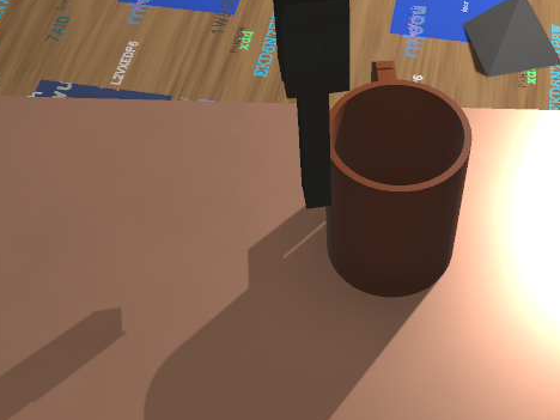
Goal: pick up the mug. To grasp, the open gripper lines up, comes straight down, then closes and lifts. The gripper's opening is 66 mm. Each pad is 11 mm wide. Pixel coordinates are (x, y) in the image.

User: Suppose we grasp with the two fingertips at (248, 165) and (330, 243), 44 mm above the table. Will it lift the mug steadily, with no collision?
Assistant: No.
